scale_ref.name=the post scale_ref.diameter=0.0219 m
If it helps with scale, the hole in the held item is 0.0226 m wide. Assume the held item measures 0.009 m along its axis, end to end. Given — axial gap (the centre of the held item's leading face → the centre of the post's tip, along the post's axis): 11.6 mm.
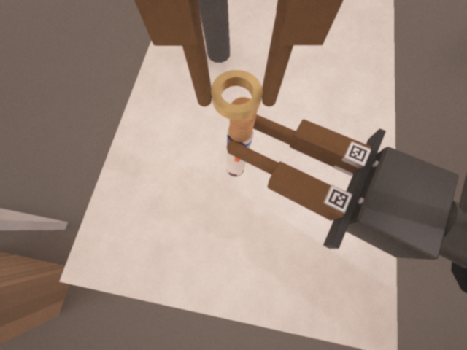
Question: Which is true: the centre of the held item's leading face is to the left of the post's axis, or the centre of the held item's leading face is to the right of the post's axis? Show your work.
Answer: Leading end at [236, 99], post at [243, 107]
Gap along the axis ≈ 11.6 mm
Pushed straight on, it lands at [235, 108]
Its miss has a component of 8.1 px to the left
Scale that way ≈ 1.29 px/mm
Offset = 8.1 / 1.29 = 6.3 mm
Answer: left
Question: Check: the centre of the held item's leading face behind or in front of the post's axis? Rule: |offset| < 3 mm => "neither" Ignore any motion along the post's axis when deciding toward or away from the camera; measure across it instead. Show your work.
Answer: Leading end at [236, 99], post at [243, 107]
Gap along the axis ≈ 11.6 mm
Pushed straight on, it lands at [235, 108]
Its miss has a component of 2.6 px toward the viewer
Scale that way ≈ 1.11 px/mm
Offset = 2.6 / 1.11 = 2.3 mm
Answer: neither
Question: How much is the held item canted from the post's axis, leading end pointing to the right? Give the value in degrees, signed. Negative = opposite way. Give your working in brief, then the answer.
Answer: Leading end at [236, 99]
10 mm back along its center line: [237, 89]
If it were straight, that would be at [237, 89]
The difference has a component of 0.1 px to the left
At about 1.49 px/mm, that's 0.1 / 1.49 = 0.1 mm
Its back end leans asin(0.1 / 10) = 1° that way, so its leading end points to the right
Answer: 1
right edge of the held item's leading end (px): [260, 101]
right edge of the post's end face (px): [255, 108]
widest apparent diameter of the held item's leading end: 49 px
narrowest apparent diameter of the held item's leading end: 41 px
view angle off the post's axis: 35 degrees
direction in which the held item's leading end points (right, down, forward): [-0.03, 0.29, 0.96]
